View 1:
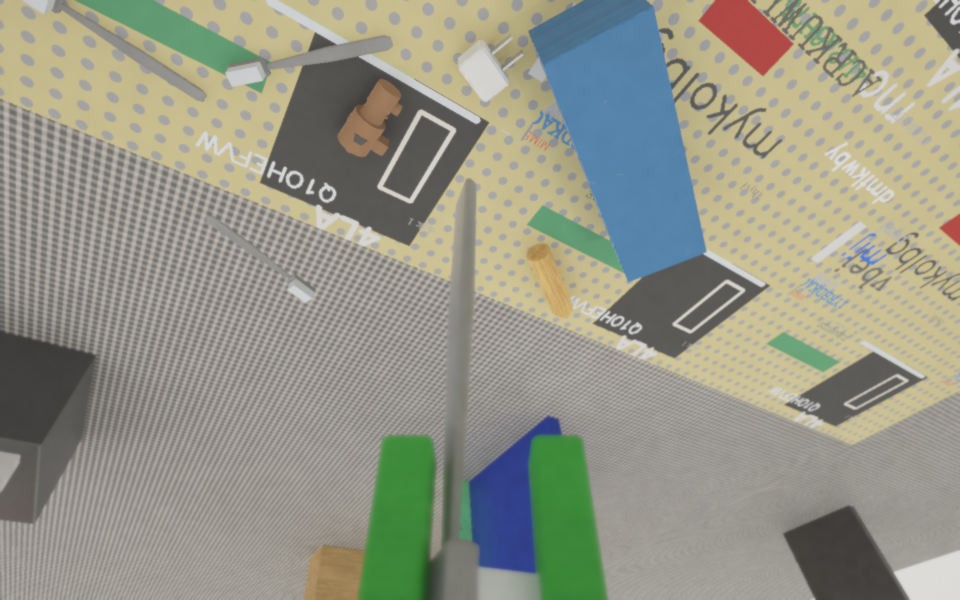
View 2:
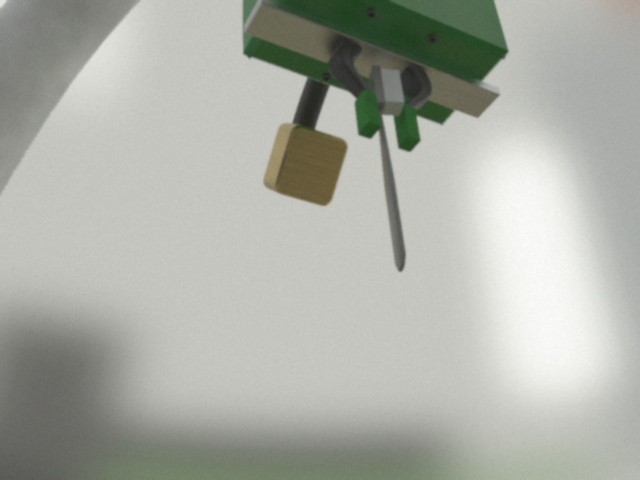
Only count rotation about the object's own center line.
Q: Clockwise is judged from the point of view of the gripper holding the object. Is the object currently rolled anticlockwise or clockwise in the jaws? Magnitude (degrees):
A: 19.8 degrees clockwise

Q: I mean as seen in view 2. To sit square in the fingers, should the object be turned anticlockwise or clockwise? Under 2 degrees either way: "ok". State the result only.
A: Clockwise

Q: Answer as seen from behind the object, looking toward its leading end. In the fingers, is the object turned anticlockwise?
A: No

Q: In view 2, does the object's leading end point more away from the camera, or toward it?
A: Toward

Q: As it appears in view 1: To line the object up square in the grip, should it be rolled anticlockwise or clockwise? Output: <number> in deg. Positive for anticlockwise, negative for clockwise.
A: 19.8
